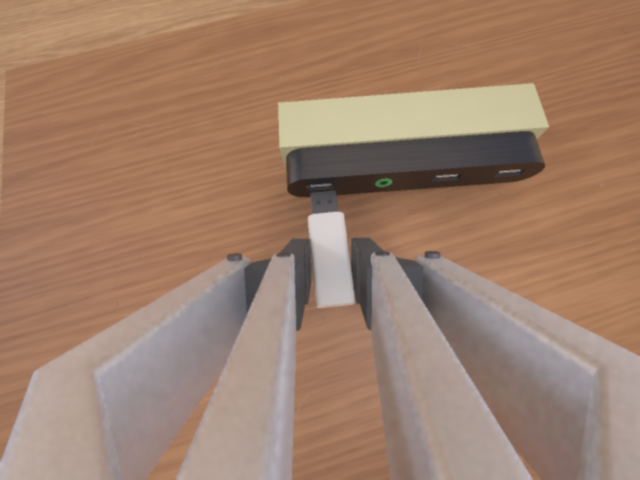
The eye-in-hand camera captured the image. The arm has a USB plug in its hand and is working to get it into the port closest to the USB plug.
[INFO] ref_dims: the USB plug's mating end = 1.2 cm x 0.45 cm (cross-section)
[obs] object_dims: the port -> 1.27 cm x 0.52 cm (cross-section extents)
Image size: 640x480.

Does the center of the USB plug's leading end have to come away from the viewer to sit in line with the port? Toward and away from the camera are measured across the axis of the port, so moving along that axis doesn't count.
No
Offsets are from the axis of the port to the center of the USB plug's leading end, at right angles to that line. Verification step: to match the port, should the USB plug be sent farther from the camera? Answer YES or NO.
NO
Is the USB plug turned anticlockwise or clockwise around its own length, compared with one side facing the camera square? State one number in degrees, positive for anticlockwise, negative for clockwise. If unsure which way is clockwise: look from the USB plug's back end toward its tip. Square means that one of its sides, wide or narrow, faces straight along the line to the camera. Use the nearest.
-2
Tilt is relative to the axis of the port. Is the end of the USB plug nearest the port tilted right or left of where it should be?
left
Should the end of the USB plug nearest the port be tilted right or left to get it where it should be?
right
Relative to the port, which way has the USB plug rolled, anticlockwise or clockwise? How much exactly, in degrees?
0°
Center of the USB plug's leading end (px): [323, 193]
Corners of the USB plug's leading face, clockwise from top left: [310, 192], [335, 189], [335, 194], [310, 196]
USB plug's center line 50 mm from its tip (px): [334, 298]
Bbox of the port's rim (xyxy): [306, 183, 334, 191]
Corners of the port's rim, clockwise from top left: [306, 185], [334, 183], [334, 189], [307, 191]
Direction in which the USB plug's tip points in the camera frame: [-0.10, -0.95, 0.31]
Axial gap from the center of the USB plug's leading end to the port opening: 0.0011 m
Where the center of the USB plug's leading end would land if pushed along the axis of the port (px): [322, 191]
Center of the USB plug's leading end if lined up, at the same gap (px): [321, 189]
